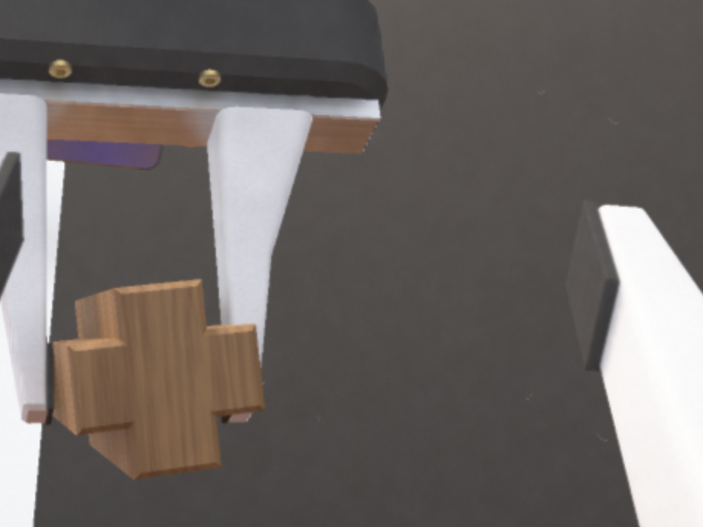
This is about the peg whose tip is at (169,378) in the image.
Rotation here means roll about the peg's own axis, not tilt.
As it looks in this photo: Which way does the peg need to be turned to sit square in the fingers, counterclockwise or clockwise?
Clockwise
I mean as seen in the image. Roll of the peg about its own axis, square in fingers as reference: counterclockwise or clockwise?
Counterclockwise
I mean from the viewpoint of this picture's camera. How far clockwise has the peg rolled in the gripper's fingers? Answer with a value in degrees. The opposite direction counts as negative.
-7
